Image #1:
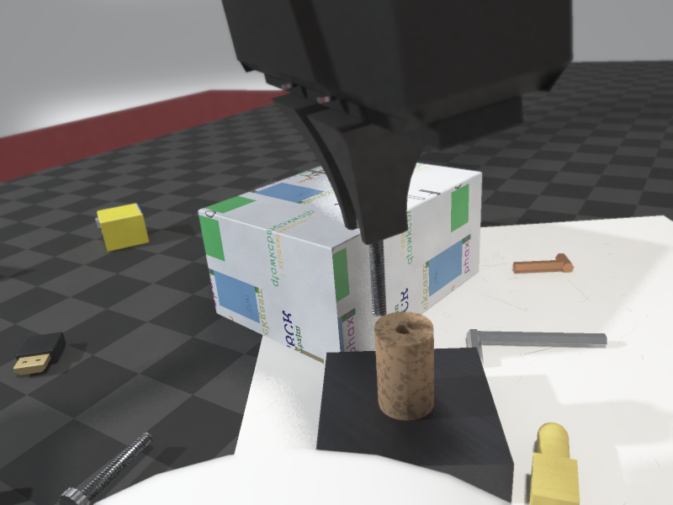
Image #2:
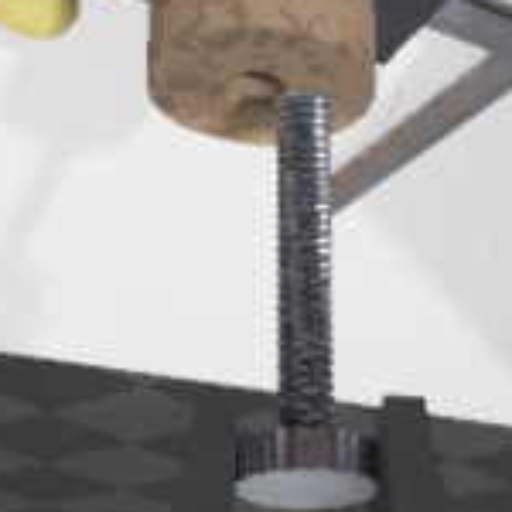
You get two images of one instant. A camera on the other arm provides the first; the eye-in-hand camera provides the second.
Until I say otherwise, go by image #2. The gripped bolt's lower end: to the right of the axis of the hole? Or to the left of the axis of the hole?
right
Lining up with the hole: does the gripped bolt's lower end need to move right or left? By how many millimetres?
left, 4.6 mm
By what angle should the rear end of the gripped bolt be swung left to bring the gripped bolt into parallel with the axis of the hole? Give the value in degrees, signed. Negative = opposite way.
0
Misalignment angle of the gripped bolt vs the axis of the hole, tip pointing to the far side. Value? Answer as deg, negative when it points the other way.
0
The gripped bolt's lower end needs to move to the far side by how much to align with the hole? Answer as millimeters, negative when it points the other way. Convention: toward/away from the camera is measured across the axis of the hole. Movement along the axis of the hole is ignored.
+7.0
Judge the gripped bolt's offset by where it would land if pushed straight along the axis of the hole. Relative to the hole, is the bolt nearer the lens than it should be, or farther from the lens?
Nearer
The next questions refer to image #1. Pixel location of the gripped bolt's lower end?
(379, 313)
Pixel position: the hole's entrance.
(404, 329)
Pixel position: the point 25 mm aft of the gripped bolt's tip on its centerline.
(376, 247)
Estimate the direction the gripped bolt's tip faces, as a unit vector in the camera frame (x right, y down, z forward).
[0.08, 0.91, 0.40]
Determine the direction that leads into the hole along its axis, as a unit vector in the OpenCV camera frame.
[0.08, 0.91, 0.40]
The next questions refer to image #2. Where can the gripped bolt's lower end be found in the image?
(303, 102)
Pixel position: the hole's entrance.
(254, 89)
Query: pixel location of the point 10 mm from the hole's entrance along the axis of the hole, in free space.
(253, 180)
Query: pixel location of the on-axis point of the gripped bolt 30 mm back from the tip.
(306, 415)
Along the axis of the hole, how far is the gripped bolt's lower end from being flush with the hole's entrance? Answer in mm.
5.9 mm
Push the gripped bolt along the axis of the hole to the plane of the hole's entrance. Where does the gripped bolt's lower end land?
(302, 48)
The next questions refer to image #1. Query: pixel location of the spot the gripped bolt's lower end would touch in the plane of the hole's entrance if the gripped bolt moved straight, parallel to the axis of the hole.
(380, 328)
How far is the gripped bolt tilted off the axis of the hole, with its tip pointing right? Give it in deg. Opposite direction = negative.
0
